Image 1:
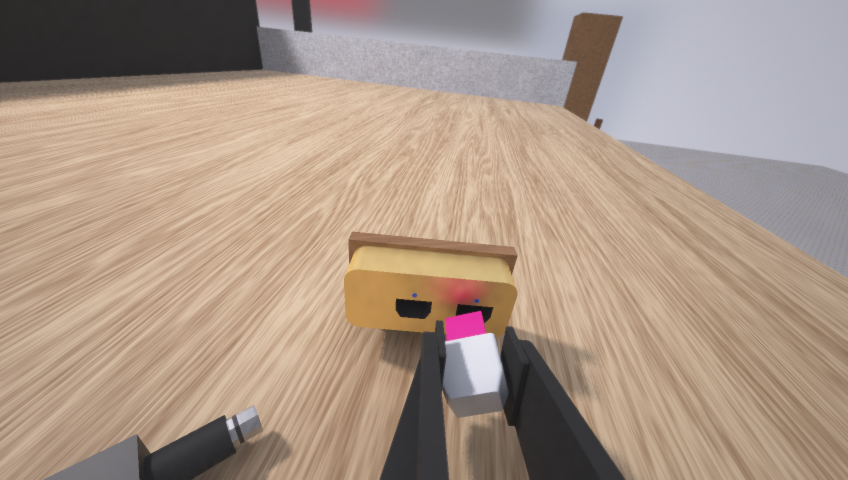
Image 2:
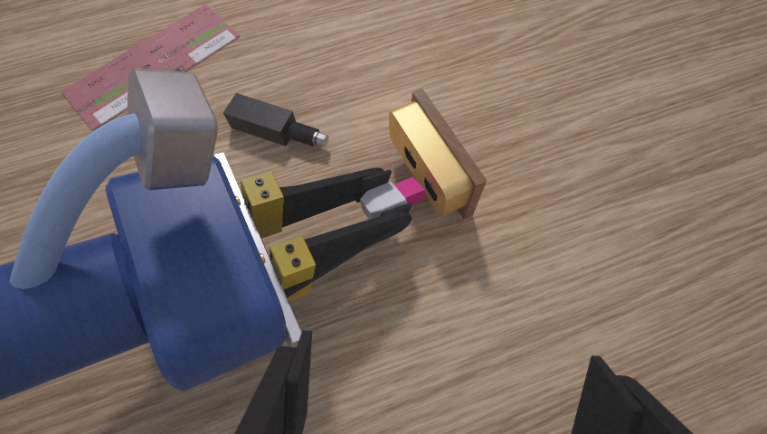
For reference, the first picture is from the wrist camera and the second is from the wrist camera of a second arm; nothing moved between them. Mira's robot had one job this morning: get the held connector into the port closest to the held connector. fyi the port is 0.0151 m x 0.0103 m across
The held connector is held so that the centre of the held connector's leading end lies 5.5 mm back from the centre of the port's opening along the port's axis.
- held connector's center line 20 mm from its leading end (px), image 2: (390, 201)

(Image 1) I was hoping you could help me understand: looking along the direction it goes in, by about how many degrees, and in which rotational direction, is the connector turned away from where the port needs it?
21° counterclockwise

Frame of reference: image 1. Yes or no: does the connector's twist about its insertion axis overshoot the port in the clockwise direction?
No
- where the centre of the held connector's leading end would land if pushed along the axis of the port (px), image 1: (464, 313)
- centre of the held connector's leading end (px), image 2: (419, 189)

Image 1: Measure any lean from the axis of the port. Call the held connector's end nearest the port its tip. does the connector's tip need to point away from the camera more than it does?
no
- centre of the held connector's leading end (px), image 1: (465, 323)
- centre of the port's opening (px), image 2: (430, 190)
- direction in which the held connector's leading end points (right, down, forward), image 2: [0.89, -0.37, 0.26]

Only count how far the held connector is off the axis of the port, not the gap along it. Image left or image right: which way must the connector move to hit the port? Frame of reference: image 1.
Image right

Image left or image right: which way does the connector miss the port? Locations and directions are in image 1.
Image left
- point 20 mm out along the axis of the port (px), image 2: (401, 204)

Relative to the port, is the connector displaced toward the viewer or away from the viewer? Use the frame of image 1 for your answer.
Toward the viewer

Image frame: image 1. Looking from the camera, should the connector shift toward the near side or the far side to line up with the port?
Far side

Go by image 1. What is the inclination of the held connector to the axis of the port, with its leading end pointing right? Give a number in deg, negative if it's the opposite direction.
-1
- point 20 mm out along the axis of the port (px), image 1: (479, 354)
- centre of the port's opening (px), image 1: (473, 314)
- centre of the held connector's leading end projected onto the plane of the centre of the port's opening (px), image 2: (427, 185)

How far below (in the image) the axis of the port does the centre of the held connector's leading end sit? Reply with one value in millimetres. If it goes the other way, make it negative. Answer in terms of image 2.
-3.5

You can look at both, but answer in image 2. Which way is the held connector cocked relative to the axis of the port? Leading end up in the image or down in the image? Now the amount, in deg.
down, 3°

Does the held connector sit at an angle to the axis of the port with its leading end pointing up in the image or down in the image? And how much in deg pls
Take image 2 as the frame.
down, 3°
